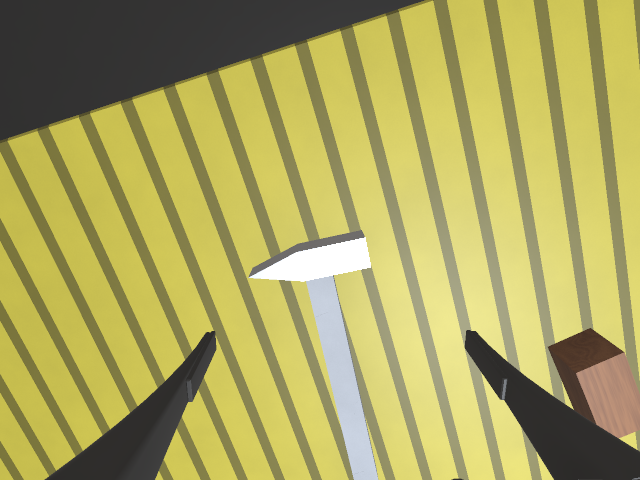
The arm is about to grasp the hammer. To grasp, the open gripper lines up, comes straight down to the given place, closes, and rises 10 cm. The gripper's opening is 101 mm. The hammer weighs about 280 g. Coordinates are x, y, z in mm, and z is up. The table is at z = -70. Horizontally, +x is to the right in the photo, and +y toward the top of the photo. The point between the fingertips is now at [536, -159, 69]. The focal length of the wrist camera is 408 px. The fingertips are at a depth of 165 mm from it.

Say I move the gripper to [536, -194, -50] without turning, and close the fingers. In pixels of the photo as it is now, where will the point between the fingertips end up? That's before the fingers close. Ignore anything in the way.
[330, 301]

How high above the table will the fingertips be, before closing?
20 mm

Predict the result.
The fingers miss it, and close on air.

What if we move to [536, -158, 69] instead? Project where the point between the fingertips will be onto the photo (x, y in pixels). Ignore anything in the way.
[340, 338]

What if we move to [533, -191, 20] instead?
[330, 348]

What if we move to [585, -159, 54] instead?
[450, 321]

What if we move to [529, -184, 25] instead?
[323, 341]

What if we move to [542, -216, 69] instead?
[354, 456]

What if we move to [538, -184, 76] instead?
[347, 403]

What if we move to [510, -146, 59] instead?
[280, 301]

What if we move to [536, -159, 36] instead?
[336, 305]
